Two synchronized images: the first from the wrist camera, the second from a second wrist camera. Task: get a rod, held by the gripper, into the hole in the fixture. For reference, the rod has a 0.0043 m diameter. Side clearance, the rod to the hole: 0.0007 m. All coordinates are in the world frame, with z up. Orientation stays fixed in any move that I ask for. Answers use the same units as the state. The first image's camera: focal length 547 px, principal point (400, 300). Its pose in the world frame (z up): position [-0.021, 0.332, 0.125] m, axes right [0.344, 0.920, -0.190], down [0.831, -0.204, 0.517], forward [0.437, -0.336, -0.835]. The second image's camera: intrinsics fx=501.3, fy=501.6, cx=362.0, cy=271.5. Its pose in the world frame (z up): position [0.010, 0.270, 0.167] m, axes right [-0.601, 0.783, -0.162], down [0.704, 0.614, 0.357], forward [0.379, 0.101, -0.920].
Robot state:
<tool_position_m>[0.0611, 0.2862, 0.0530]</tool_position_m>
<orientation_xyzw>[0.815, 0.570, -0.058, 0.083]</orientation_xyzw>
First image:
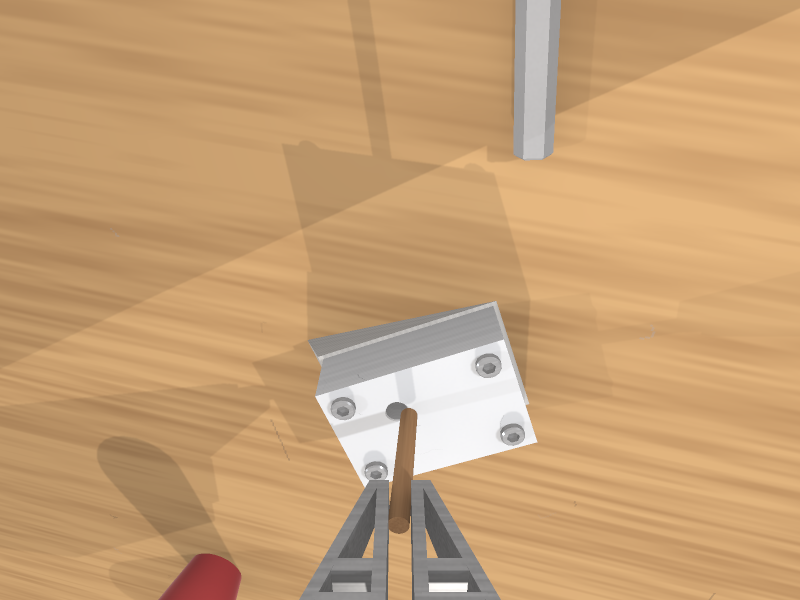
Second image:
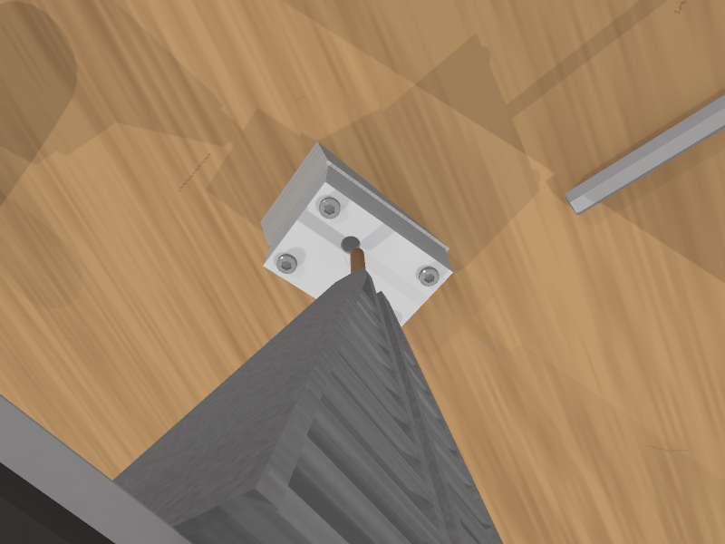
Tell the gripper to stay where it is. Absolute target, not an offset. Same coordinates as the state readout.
[0.0611, 0.2862, 0.0530]

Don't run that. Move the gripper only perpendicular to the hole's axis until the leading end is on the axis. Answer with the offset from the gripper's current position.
[-0.0008, -0.0029, 0.0006]
